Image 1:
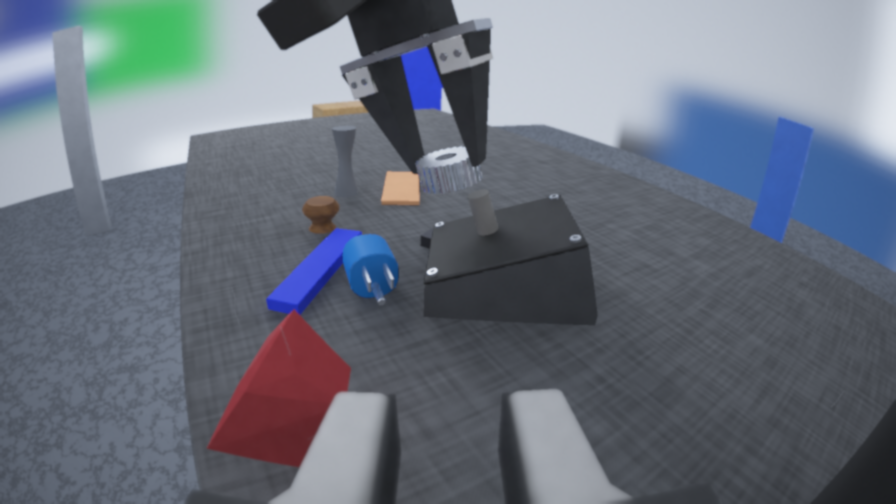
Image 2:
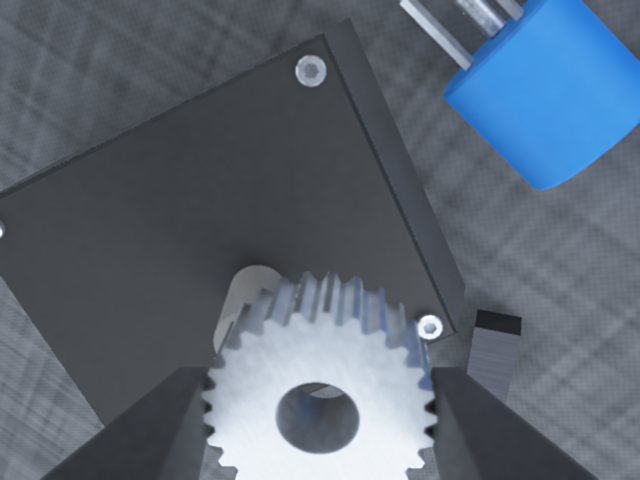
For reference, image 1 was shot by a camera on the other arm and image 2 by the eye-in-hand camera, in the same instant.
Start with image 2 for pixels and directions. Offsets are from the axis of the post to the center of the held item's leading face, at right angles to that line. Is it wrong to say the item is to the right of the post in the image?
No
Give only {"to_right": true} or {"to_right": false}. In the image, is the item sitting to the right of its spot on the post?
{"to_right": true}
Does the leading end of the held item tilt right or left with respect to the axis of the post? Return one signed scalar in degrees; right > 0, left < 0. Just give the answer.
4
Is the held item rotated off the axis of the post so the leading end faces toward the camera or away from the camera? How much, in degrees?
Toward, 1°
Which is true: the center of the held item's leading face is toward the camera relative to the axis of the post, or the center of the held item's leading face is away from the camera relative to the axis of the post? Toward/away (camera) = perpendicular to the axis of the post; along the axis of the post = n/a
Toward
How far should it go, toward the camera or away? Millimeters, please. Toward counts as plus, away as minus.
-2.0 mm
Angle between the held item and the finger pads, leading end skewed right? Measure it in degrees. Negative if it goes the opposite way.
4
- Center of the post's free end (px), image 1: [477, 194]
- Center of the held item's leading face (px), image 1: [451, 181]
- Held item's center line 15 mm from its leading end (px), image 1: [446, 158]
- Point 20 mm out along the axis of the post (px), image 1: [469, 162]
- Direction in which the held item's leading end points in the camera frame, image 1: [0.21, 0.86, 0.47]
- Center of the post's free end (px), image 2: [247, 342]
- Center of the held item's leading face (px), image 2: [324, 366]
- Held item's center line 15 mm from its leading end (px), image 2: [318, 414]
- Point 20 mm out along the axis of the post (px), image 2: [234, 399]
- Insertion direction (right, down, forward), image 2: [0.00, -0.34, 0.94]
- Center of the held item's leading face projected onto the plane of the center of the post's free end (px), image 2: [324, 340]
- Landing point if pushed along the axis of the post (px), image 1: [456, 196]
